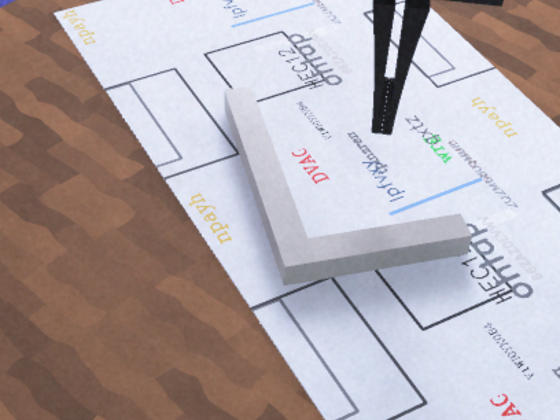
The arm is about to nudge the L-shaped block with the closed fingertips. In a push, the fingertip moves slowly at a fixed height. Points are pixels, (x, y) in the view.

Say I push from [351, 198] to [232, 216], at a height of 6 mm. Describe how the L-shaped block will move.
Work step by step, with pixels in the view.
In the view, it goes mostly left.
The center of mass is at [310, 202].
The push's line passes through the center of mass.
Pushing left, through the center of mass, slides it with almost no turn.
Answer: It slides along with almost no turn.
